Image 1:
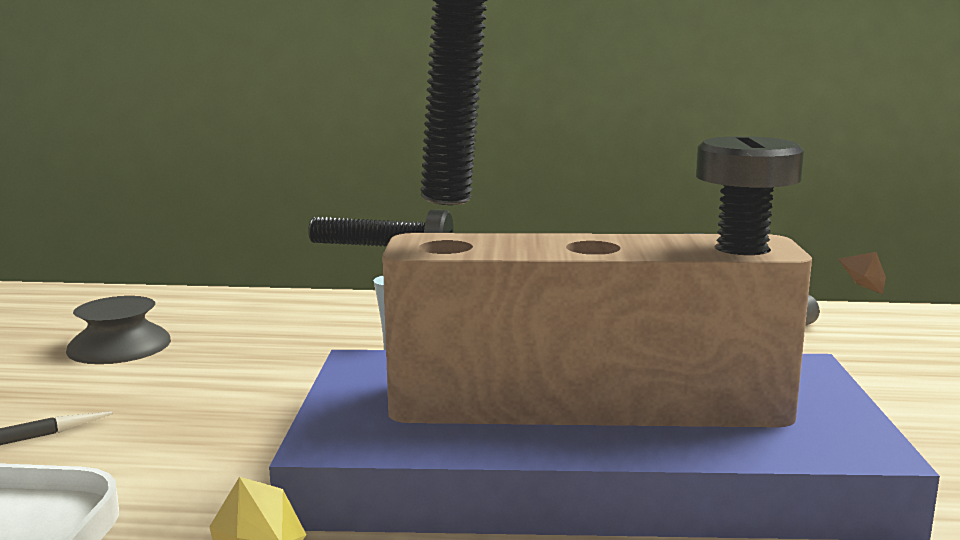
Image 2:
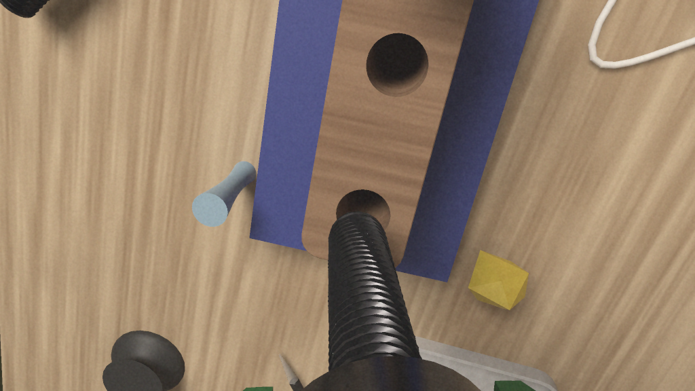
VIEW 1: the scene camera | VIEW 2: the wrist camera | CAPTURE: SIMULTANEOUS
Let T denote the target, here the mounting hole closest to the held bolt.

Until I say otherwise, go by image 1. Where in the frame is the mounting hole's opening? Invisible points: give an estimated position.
(445, 246)
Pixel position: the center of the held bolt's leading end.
(445, 197)
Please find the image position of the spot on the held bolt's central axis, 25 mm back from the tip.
(450, 133)
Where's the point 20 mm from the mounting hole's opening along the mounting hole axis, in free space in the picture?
(444, 196)
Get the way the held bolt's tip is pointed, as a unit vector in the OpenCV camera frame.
[-0.08, 0.91, 0.40]
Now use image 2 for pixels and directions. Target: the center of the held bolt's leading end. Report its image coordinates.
(356, 237)
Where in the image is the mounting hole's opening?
(363, 214)
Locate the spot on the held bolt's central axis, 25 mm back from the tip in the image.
(361, 270)
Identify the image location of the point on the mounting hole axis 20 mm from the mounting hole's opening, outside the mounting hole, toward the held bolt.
(358, 238)
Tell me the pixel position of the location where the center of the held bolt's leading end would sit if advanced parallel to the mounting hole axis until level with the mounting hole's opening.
(361, 214)
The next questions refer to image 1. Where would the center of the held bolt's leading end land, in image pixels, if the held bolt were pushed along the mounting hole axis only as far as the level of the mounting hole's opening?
(446, 246)
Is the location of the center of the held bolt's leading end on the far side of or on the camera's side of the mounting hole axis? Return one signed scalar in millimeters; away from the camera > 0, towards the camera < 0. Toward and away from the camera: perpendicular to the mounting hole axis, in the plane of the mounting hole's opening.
1
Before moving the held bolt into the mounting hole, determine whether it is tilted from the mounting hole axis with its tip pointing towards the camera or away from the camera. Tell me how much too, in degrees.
8 degrees away
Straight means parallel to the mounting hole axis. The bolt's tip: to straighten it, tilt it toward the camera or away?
Toward, by 8°.
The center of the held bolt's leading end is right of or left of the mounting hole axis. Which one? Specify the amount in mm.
0 mm
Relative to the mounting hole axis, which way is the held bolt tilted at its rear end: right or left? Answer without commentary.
Right
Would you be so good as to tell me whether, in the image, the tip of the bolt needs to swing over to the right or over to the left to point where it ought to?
It needs to swing 5° over to the right.
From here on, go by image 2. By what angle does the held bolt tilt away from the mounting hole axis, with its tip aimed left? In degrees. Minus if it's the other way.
7
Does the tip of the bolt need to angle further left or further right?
Further right
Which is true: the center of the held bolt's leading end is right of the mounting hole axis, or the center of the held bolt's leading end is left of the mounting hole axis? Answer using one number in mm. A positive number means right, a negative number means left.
-1
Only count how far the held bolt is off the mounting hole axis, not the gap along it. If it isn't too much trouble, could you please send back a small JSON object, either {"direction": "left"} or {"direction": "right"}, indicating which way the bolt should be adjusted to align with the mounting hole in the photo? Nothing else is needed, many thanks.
{"direction": "right"}
